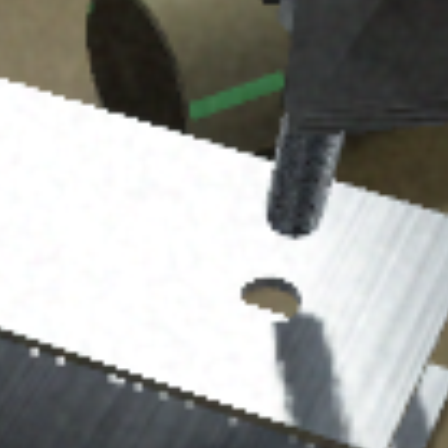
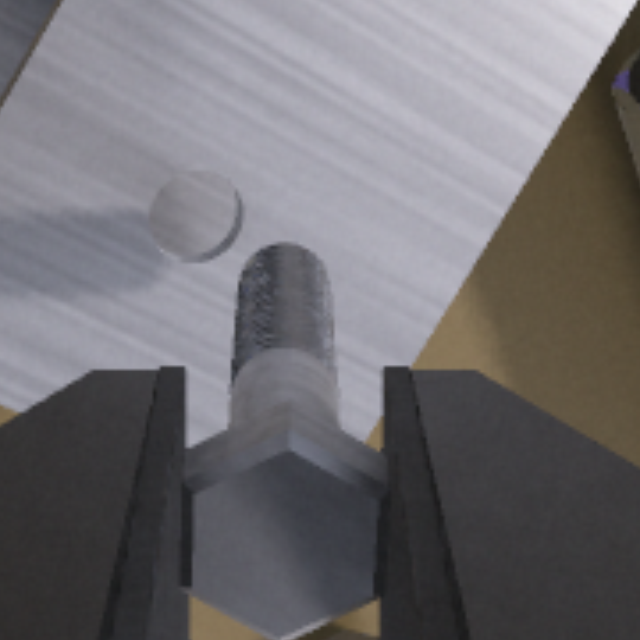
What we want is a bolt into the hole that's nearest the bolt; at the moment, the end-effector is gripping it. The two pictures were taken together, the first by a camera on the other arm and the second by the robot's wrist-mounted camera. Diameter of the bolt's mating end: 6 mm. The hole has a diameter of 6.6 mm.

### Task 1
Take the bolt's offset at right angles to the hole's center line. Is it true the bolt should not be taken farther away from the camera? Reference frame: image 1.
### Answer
Yes
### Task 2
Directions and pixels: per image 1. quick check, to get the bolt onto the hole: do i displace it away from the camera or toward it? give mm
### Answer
toward the camera, 4 mm
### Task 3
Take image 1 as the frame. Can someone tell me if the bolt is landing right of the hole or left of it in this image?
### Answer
It's landing right of it.
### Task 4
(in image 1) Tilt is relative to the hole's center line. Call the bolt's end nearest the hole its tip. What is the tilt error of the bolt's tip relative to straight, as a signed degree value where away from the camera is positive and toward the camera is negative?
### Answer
+18°
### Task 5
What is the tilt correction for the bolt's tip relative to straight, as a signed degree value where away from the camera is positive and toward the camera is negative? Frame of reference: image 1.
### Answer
-18°
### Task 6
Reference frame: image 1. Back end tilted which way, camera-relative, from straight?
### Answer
Toward the camera.
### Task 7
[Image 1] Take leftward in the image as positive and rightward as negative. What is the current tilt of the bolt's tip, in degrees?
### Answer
4°
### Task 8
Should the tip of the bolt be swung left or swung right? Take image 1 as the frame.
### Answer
It should be swung right.
